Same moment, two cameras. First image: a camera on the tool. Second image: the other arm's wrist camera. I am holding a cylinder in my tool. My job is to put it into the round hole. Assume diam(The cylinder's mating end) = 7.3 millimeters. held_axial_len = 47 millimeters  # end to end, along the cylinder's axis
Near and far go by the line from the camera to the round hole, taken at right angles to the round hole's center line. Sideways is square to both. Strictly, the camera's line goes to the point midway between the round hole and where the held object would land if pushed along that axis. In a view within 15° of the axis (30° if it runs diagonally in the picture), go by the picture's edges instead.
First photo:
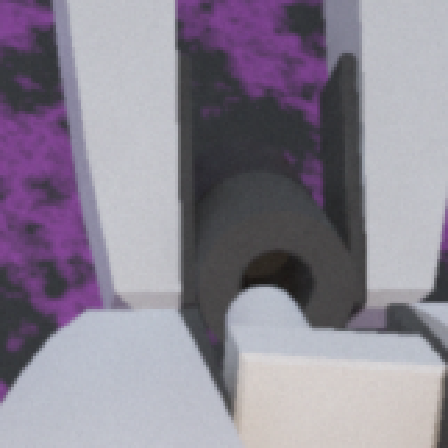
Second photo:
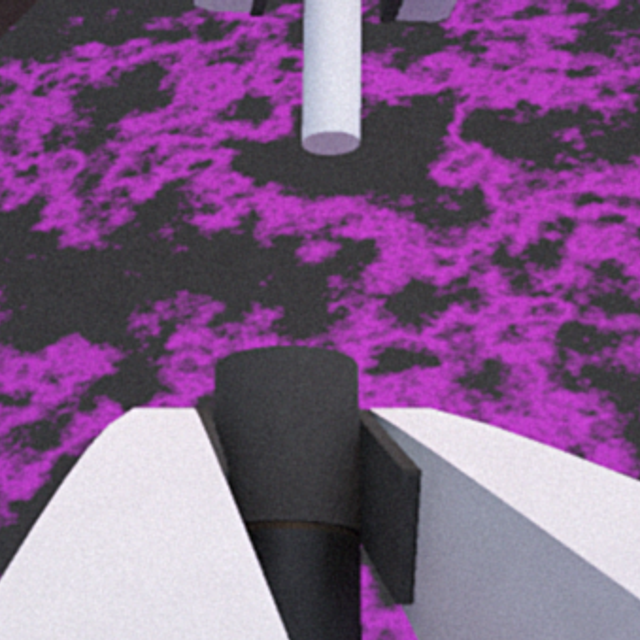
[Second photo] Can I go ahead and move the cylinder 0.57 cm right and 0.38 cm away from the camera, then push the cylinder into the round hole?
Not yet. That move goes the wrong way. Swing the cylinder's back end 4° away from the camera, pivoting on its tip. Move the cylinder 0.57 cm left and 0.38 cm away from the camera. Then push it straight in.
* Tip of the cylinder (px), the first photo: (263, 322)
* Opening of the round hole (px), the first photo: (277, 288)
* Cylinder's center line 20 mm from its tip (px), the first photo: (288, 371)
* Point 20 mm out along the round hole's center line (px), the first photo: (300, 339)
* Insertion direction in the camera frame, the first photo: [0.01, -0.33, 0.95]
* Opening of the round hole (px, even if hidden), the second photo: (286, 368)
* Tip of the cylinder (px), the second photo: (330, 143)
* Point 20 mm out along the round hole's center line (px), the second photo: (286, 223)
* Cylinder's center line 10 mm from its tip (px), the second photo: (331, 70)
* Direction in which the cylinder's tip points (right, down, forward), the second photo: [-0.04, 0.98, -0.17]
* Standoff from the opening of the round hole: 2.92 cm
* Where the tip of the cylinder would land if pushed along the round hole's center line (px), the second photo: (332, 358)
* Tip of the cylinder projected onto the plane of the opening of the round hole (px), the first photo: (233, 249)
